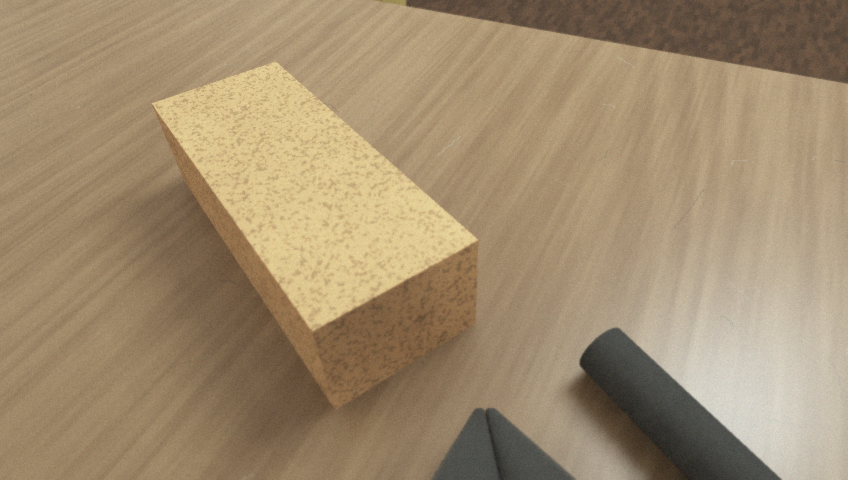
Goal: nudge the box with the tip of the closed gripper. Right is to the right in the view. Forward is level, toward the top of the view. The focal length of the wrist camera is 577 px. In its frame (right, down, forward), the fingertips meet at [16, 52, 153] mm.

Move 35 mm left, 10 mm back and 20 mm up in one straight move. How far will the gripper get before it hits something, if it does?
All the way

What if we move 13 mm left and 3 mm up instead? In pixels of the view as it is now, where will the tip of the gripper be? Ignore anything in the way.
[435, 430]

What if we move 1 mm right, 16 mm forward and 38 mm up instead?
[489, 297]

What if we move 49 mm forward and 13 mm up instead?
[474, 266]

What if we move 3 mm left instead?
[474, 435]
